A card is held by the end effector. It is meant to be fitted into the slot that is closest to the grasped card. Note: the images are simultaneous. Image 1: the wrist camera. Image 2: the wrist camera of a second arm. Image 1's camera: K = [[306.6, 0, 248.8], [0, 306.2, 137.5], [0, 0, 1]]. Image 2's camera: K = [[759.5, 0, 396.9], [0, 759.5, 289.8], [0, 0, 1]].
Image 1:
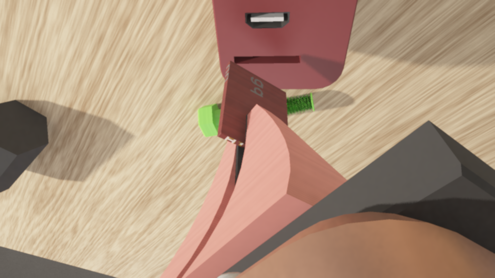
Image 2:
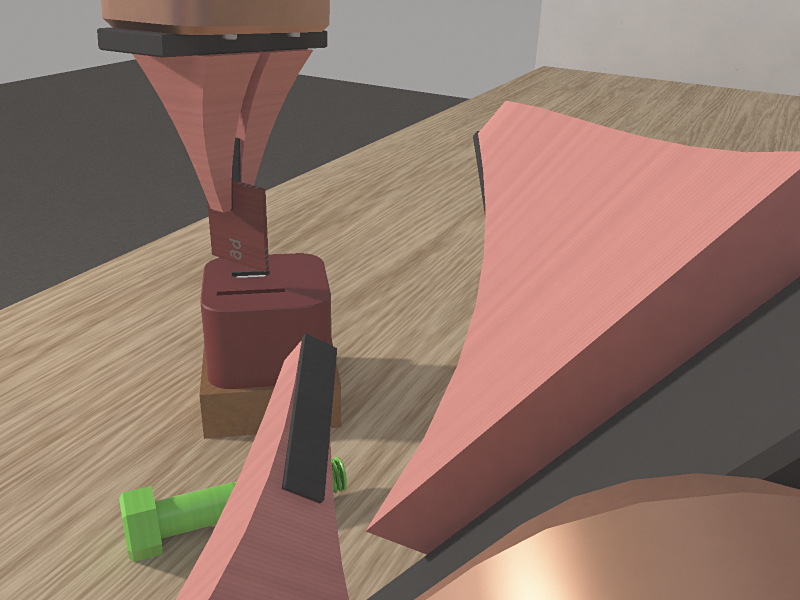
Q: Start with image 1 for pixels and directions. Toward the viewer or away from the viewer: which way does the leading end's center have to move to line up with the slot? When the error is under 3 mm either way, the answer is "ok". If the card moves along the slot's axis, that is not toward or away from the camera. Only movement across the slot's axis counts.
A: ok

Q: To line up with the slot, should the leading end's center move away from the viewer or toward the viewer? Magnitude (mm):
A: 0.3 mm toward

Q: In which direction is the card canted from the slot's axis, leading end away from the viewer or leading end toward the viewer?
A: toward

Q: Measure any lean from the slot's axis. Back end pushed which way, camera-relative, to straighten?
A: Toward the camera.

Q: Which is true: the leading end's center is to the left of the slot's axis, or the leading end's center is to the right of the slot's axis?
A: left

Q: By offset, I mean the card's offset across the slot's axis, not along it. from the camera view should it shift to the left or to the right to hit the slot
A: to the right

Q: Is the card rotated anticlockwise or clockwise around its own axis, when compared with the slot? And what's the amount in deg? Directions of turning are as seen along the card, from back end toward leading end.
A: 36.9 deg clockwise

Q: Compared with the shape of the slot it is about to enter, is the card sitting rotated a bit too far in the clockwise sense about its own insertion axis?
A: Yes

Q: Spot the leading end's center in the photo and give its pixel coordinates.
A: x=257, y=78

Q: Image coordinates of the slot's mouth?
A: x=267, y=59

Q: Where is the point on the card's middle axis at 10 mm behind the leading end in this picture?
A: x=257, y=98

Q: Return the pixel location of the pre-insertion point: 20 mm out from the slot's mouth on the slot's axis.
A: x=266, y=91

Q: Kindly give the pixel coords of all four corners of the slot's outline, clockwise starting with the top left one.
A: x=233, y=56, x=300, y=55, x=300, y=63, x=234, y=63

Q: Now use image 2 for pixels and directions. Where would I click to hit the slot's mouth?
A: x=251, y=291

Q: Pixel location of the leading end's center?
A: x=240, y=262

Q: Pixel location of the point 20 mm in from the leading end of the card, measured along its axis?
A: x=236, y=213

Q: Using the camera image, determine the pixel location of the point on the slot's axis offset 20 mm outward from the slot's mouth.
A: x=248, y=242

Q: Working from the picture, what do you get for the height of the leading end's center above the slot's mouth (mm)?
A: 12.2

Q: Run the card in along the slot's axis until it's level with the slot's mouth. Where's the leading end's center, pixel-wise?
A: x=242, y=292

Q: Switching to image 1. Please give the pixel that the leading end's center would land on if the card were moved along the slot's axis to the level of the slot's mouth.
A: x=258, y=60
